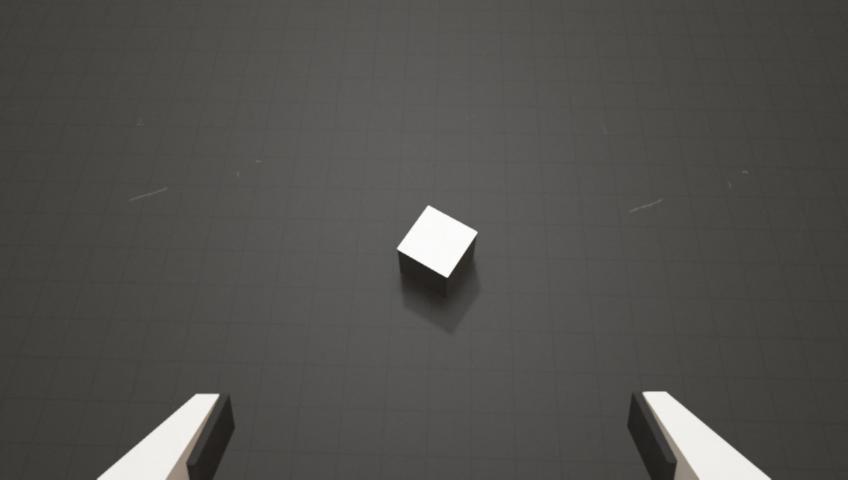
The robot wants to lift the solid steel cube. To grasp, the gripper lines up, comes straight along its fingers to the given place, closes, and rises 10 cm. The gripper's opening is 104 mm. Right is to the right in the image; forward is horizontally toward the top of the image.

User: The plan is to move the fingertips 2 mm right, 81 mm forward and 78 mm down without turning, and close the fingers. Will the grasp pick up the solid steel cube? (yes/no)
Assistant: no

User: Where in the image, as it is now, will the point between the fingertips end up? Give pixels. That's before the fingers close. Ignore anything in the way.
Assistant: (433, 258)
